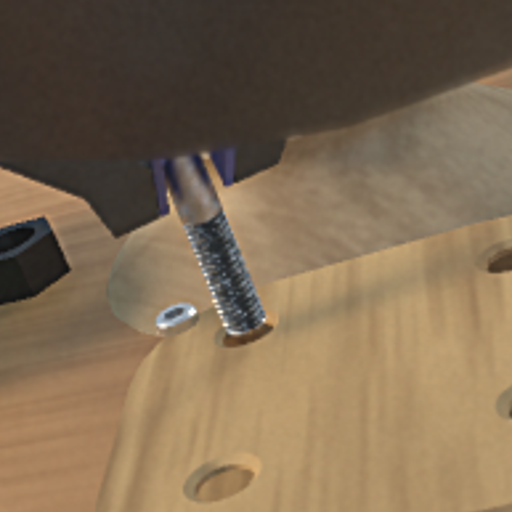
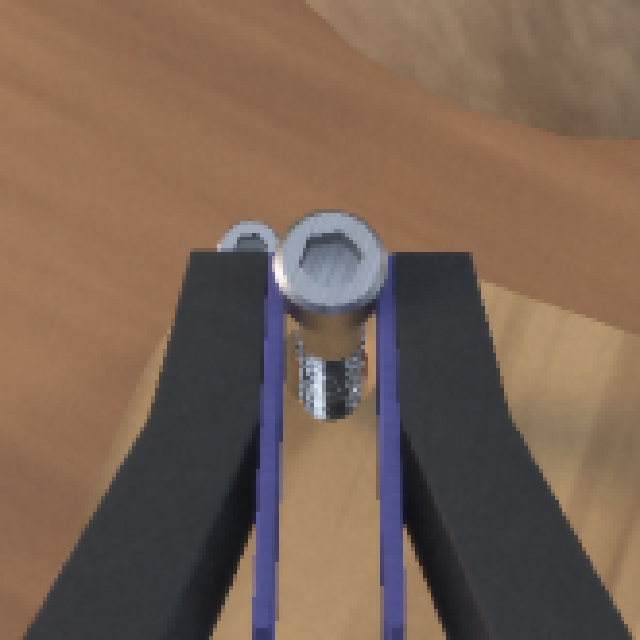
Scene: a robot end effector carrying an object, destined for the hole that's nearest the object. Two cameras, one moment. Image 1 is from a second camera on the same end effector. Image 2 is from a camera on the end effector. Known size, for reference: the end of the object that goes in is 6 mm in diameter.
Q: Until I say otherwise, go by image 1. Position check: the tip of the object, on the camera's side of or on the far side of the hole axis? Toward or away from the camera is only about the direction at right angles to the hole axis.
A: camera's side

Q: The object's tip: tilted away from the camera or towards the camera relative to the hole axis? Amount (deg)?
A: towards, 1 degree
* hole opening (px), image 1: (246, 328)
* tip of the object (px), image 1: (247, 325)
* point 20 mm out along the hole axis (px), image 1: (196, 202)
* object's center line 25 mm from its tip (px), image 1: (180, 161)
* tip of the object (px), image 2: (330, 393)
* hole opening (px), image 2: (330, 362)
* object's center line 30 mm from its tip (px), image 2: (330, 276)
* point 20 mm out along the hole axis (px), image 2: (334, 290)
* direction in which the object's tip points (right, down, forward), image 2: [-0.01, 0.39, 0.92]
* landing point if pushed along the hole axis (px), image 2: (329, 399)
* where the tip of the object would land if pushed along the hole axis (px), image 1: (252, 338)
